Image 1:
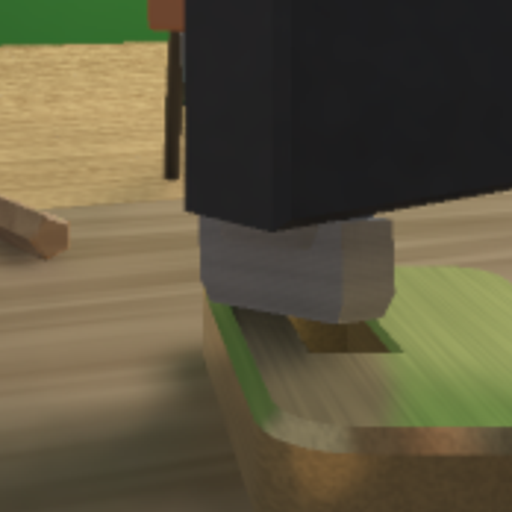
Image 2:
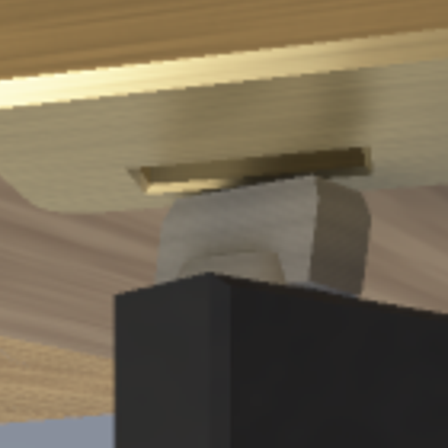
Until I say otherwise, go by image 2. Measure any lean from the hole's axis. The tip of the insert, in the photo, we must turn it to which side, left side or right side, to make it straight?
left
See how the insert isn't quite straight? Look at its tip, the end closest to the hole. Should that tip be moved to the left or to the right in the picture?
Left
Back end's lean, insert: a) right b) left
b
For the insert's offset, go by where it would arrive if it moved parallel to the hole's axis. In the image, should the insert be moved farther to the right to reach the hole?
No
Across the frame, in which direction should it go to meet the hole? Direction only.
left
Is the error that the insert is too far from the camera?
Yes
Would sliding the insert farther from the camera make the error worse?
Yes
